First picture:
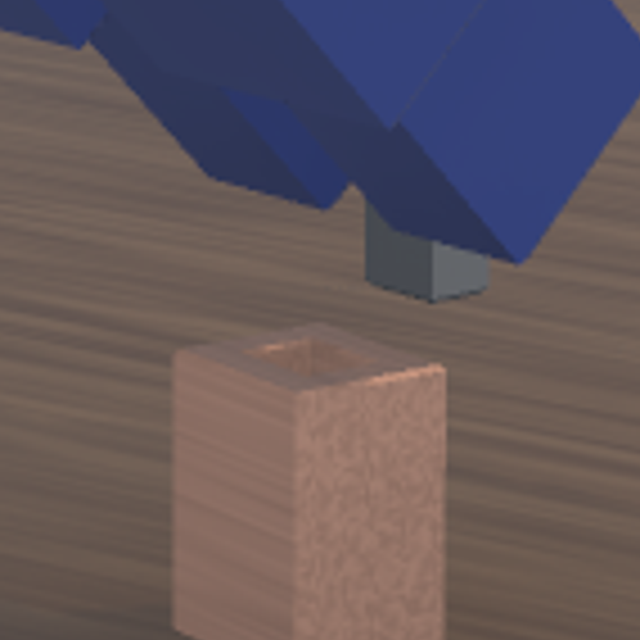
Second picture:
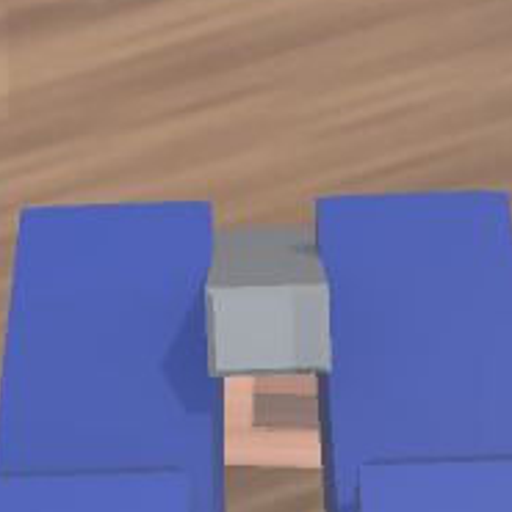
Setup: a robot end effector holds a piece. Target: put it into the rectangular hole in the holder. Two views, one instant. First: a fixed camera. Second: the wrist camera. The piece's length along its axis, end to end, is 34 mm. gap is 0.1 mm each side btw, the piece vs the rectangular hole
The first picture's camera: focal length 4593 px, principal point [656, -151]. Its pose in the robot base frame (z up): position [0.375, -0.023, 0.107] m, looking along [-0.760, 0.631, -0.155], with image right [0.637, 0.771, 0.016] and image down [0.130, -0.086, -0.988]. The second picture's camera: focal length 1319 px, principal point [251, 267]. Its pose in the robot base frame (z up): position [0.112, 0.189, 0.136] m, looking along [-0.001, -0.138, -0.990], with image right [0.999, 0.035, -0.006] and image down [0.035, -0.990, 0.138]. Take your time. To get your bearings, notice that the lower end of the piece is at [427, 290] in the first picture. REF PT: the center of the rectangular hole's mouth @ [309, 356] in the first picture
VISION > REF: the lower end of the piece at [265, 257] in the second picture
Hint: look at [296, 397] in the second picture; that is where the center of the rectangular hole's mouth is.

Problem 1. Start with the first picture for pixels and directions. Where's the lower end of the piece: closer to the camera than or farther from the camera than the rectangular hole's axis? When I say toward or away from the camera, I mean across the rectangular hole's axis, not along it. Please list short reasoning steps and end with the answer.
The first picture: tip at [427, 290], rectangular hole at [309, 356]
The second picture: tip at [265, 257], rectangular hole at [296, 397]
Let g be the gap along the axis, d the offset away from the first picture's camera, and s the offset to the right in the first picture
s ≈ 8.5 mm
In the first picture it looks 4.8 mm out along the axis: 0.97 g + 0.26 d = 4.8
In the second picture it looks -12.3 mm out along the axis: 0.24 g - 0.69 d - 0.69 s = -12.3
Solving: g = 2.2 mm, d = 10.1 mm
Final answer: farther
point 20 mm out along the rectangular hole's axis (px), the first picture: [310, 79]
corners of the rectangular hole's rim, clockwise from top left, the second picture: [254, 364], [341, 367], [338, 430], [252, 427]
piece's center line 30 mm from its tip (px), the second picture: [267, 319]
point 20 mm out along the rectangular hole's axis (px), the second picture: [304, 461]
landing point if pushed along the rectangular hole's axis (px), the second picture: [265, 254]
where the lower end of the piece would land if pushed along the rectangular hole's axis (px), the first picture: [426, 319]
